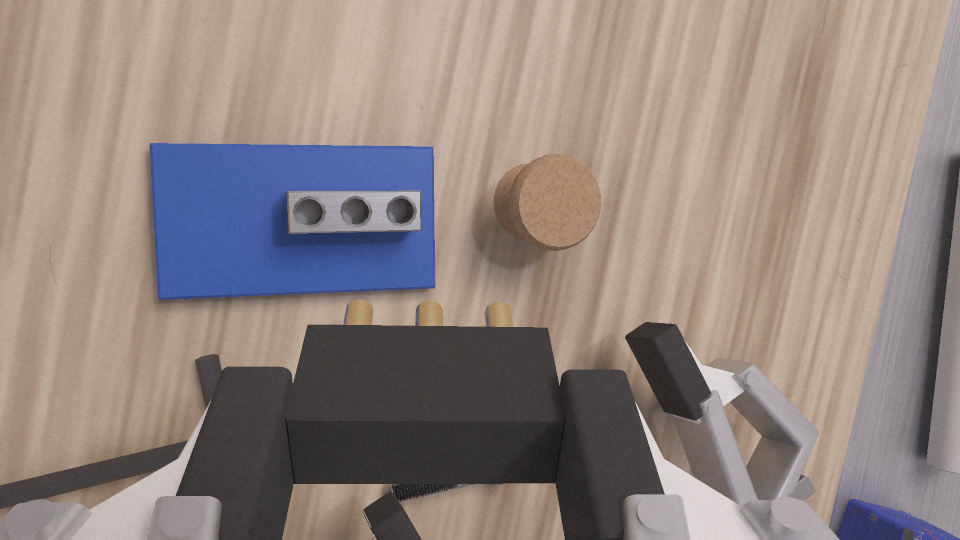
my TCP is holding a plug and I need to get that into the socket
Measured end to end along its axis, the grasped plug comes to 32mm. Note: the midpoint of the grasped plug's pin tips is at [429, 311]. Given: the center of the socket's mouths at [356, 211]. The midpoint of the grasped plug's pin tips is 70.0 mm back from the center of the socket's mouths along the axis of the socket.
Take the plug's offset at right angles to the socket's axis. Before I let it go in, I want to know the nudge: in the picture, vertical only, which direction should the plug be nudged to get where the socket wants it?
Up
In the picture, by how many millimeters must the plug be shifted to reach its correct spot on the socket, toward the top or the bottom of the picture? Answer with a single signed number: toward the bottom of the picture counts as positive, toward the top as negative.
-15.6 mm
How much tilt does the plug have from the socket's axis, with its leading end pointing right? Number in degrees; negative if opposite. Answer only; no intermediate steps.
11
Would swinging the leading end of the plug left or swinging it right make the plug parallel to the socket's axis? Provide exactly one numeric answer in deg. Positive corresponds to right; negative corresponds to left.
-11
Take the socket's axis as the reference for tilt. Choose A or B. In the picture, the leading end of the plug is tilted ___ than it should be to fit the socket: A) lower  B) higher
B
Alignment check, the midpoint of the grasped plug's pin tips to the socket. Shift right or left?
Left
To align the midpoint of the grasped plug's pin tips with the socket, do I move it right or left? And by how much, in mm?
Left, 5.0 mm
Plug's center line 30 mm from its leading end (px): [426, 441]
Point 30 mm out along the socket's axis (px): [370, 215]
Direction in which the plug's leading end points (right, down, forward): [-0.05, -0.56, 0.83]
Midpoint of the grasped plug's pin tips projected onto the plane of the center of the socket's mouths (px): [376, 269]
